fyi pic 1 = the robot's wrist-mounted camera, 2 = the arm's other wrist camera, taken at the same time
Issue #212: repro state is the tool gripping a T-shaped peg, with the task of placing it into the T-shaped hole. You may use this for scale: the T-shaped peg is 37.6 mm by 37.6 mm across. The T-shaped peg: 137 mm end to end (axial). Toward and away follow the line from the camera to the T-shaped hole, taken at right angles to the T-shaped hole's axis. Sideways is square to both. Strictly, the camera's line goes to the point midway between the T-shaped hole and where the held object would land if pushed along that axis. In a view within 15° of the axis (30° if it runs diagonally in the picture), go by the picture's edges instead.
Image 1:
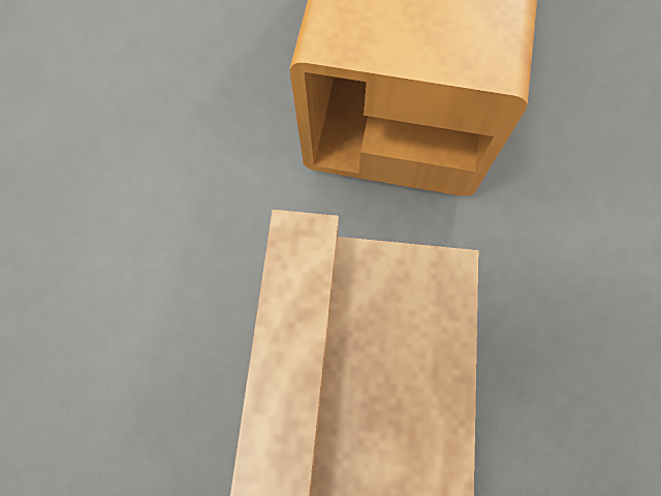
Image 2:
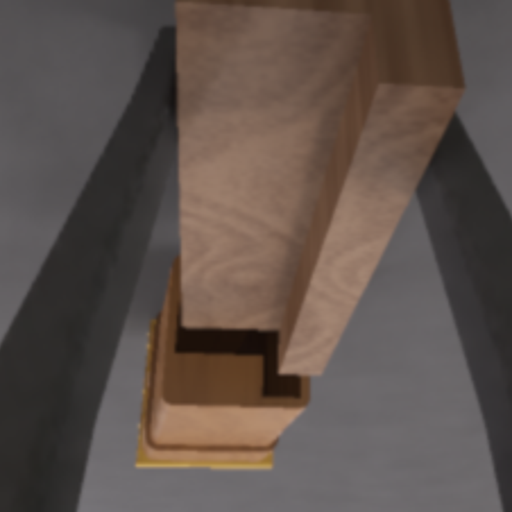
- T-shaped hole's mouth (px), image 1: [395, 140]
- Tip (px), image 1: [374, 252]
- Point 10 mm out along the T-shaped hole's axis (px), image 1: [388, 181]
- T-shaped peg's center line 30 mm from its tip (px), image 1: [362, 407]
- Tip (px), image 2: [252, 300]
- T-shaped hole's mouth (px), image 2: [238, 327]
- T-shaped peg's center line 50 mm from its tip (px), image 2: [266, 226]
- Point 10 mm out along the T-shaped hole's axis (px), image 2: [243, 317]
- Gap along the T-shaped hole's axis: 0.0258 m
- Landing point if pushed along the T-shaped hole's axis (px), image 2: [239, 327]
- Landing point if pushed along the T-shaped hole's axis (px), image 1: [394, 140]
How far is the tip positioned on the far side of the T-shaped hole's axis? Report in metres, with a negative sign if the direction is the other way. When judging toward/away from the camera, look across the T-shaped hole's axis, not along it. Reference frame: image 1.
0.0000
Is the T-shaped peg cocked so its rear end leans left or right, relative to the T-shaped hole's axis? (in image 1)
Right
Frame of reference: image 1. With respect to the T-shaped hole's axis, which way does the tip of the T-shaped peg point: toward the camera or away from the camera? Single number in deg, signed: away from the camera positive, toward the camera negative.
-1
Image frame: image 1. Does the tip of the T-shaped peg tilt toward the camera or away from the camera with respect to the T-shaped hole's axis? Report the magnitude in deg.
Toward, 1 degree
